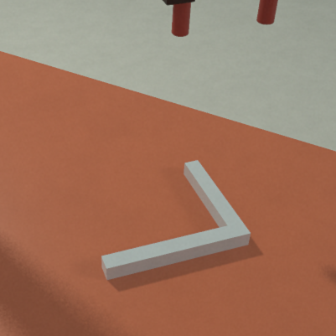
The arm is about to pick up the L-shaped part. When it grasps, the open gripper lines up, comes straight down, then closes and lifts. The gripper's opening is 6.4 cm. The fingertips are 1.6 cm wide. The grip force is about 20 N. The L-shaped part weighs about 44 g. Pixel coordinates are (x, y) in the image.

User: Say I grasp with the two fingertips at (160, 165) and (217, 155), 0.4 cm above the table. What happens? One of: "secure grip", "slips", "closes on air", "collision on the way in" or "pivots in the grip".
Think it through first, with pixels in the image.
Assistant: Way in: clear.
Between the pads: nothing. They close 0.7 cm to the side of it.
Answer: closes on air
